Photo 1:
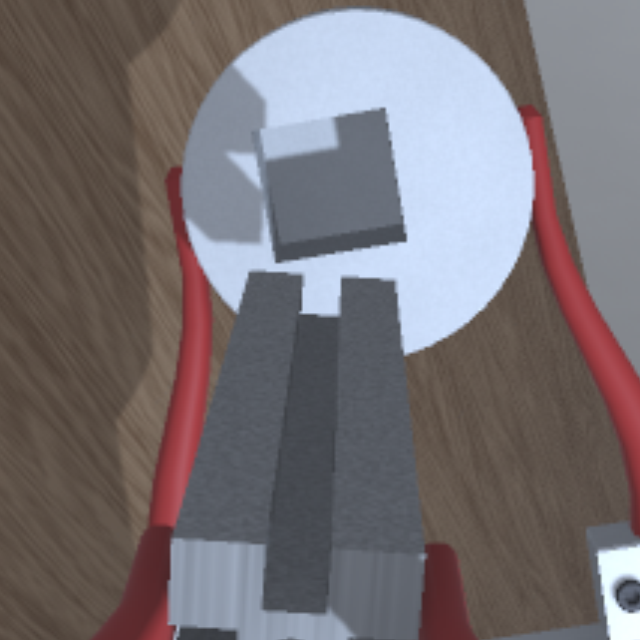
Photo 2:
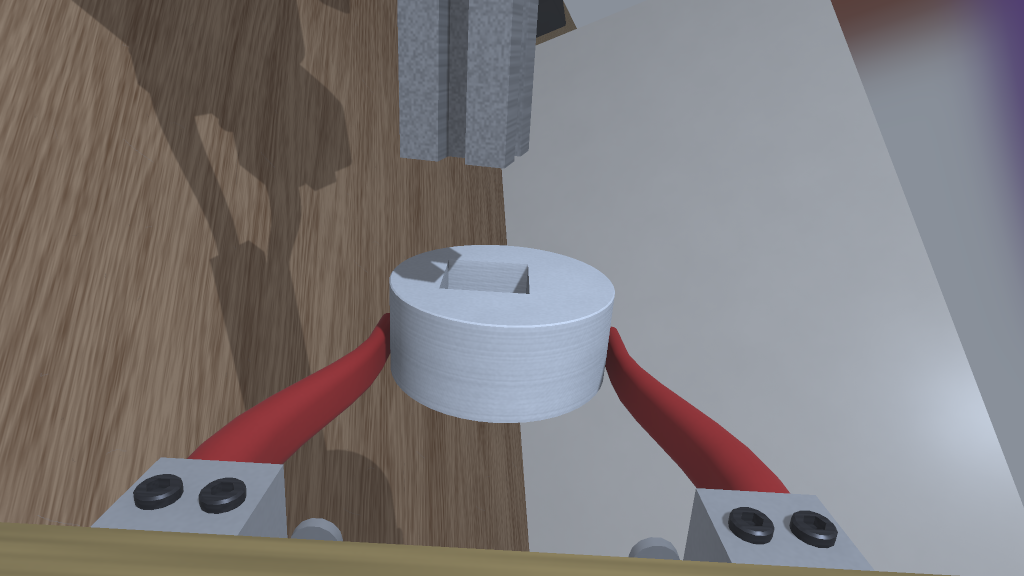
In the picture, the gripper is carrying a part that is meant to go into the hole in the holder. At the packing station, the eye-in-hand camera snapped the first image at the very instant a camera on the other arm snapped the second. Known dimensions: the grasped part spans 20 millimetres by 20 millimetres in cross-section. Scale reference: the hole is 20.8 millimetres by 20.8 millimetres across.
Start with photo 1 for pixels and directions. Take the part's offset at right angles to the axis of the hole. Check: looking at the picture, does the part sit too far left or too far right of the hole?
Too far left

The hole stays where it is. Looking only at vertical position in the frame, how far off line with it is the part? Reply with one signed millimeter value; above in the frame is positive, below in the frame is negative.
-18.3 mm

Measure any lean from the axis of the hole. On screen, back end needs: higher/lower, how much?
Higher, 2°

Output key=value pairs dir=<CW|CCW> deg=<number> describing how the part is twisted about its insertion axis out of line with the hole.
dir=CW deg=13

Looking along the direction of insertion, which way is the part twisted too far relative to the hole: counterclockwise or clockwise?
clockwise

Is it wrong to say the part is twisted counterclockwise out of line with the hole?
Yes
